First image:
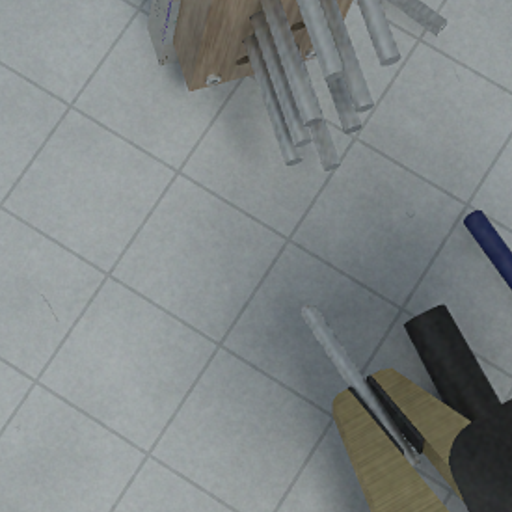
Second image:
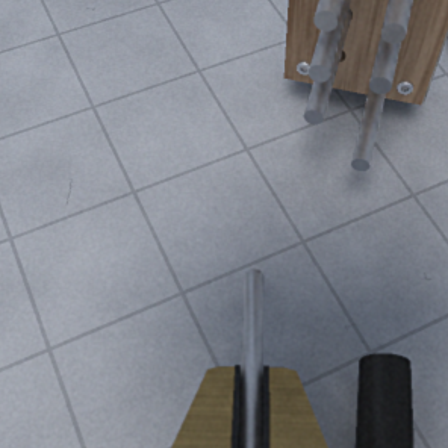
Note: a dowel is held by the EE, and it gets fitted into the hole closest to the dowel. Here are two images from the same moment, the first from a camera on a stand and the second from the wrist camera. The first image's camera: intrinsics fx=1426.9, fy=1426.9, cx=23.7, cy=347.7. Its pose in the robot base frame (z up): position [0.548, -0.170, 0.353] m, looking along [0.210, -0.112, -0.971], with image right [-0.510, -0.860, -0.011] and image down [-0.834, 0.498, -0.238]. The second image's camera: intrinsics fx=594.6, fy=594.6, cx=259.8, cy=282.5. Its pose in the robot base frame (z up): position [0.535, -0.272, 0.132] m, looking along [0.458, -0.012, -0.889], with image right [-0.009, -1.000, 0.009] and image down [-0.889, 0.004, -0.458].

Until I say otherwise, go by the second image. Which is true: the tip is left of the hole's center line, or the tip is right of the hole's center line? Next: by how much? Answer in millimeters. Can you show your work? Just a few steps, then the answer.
Tip at [254, 270], hole at [336, 55]
Gap along the axis ≈ 63.7 mm
Pushed straight in, it lands at [317, 60]
Its miss has a component of 17.3 px left
Scale that way ≈ 3.92 px/mm
Offset = 17.3 / 3.92 = 4.4 mm
Answer: left, 4.4 mm
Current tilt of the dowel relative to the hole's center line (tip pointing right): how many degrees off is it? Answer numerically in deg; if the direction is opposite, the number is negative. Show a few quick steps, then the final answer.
Tip at [254, 270]
30 mm back along its center line: [251, 406]
If it were straight, that would be at [213, 406]
The difference has a component of 36.5 px right
At about 5.39 px/mm, that's 36.5 / 5.39 = 6.8 mm
Its tail end leans asin(6.8 / 30) = 13° that way, so its tip points left
Answer: -13
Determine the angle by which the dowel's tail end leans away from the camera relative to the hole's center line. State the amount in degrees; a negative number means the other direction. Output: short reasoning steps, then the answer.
If it were straight, the dowel would be seen about 63° from end-on
It's seen about 57° from end-on
Its tail end leans 63 - 57 = 6° toward the camera, so its tip points away from the camera
Answer: -6
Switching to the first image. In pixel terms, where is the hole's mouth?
[244, 60]
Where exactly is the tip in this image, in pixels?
[305, 305]
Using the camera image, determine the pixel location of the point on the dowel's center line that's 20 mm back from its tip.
[351, 374]
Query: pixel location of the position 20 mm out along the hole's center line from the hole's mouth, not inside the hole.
[269, 132]
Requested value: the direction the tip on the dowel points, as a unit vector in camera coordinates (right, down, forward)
[-0.49, -0.82, 0.29]
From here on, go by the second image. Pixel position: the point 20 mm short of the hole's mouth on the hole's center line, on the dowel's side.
[320, 113]
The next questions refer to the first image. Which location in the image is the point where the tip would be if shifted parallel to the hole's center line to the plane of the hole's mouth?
[224, 69]
